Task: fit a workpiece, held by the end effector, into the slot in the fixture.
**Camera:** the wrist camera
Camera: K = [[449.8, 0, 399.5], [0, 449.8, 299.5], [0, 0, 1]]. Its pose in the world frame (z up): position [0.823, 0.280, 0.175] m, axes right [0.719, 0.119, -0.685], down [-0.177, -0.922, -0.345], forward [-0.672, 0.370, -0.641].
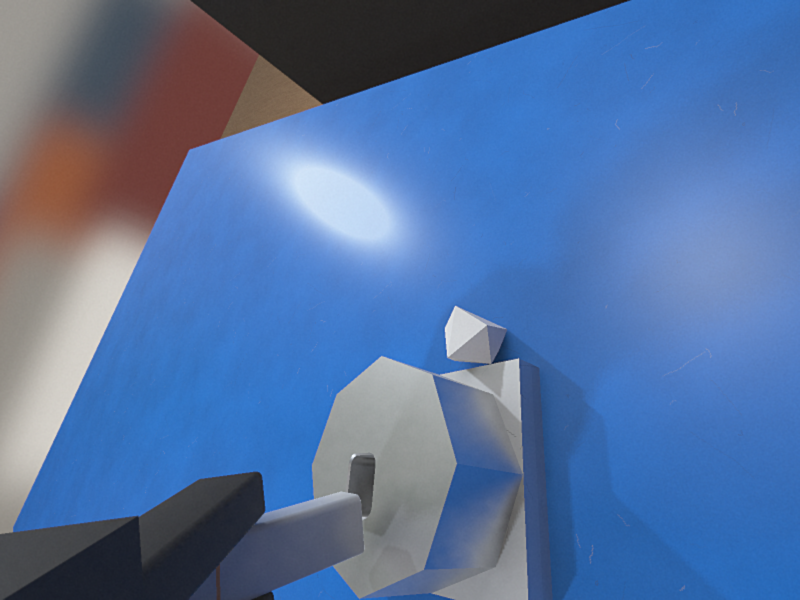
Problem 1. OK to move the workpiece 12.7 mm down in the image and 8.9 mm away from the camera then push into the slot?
No. That move goes the wrong way. Tilt the workpiece's rear end 16° up in the image, pivoting on its tip. Twist it 4° counterclockwise, as seen from its rear end. Move the workpiece 12.7 mm up in the image and 8.9 mm away from the camera. Then push it straight in.
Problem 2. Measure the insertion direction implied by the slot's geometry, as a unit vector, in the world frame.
[0.09, 0.01, -1.00]
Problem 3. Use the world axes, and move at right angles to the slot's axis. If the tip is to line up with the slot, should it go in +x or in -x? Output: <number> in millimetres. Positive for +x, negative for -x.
-9.7
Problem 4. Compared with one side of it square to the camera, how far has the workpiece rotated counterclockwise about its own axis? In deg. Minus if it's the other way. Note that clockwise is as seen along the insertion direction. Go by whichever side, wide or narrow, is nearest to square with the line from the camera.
-18
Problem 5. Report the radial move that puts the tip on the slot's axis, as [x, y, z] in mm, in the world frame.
[-9.7, 12.0, -0.8]
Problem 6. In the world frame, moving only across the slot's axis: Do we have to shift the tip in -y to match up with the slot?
No
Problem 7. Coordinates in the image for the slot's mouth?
(359,484)
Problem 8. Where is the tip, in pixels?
(351,521)
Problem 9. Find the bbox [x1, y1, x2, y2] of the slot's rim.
[343, 454, 375, 517]
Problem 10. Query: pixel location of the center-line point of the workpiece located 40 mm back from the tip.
(243,558)
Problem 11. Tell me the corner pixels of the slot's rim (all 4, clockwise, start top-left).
(350,455), (375,454), (369,517), (343,514)
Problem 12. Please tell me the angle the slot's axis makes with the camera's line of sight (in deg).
53°
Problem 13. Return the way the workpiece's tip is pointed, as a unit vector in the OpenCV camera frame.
[0.73, 0.06, 0.68]
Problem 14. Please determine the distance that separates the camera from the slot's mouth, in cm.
19.2 cm
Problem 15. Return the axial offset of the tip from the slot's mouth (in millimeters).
8.5 mm
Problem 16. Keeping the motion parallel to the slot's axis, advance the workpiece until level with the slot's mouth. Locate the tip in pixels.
(370,522)
